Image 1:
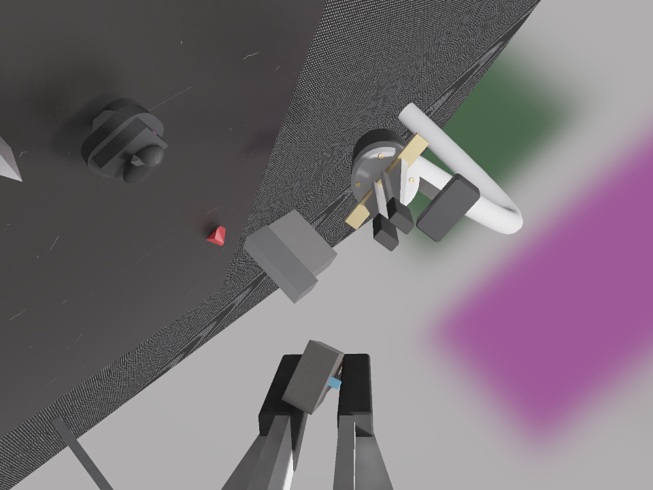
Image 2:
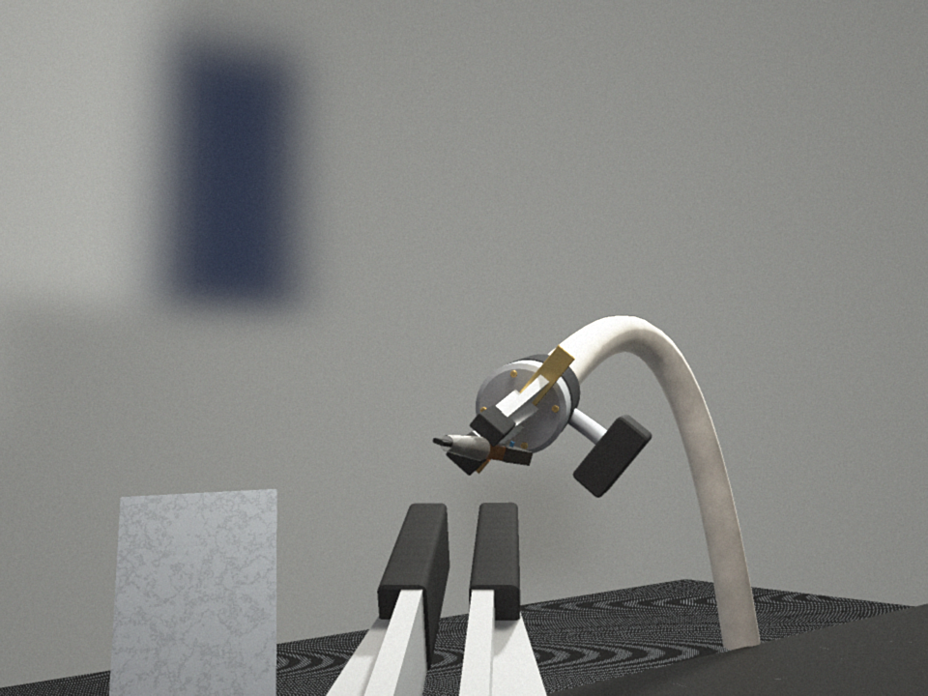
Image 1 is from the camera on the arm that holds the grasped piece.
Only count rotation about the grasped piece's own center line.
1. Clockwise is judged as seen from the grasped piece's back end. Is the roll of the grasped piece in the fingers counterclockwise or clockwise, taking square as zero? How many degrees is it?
clockwise, 26.1°
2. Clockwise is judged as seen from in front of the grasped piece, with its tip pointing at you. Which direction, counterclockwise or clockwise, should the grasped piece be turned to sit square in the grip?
clockwise
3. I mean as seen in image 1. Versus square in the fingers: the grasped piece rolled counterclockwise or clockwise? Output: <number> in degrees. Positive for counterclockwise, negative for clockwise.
-26.1
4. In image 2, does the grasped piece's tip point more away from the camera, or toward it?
toward
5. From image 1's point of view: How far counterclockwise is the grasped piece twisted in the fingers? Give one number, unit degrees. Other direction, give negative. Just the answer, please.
-26.1
